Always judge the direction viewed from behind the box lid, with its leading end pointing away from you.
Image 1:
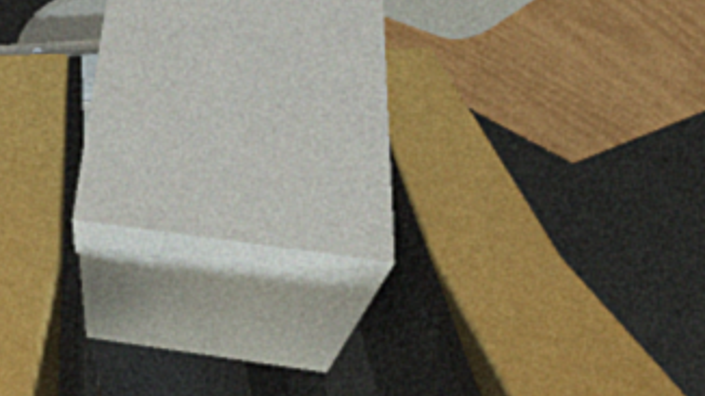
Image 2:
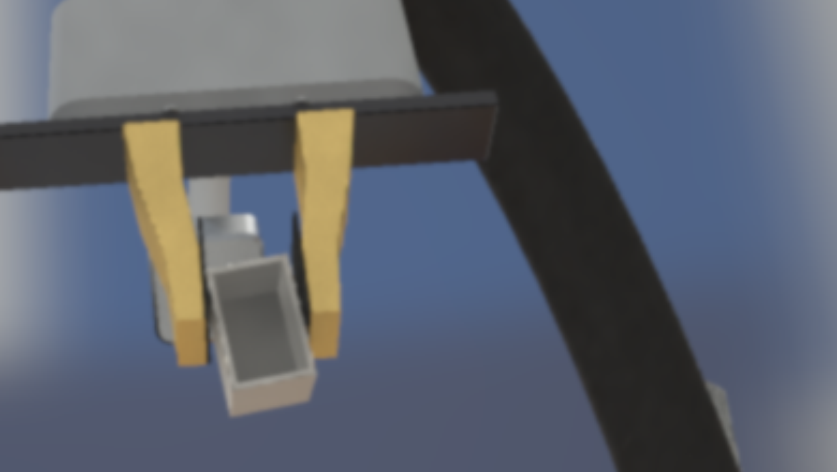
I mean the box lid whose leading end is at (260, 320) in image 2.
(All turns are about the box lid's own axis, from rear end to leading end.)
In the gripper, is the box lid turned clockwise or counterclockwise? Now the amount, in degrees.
8.5° clockwise
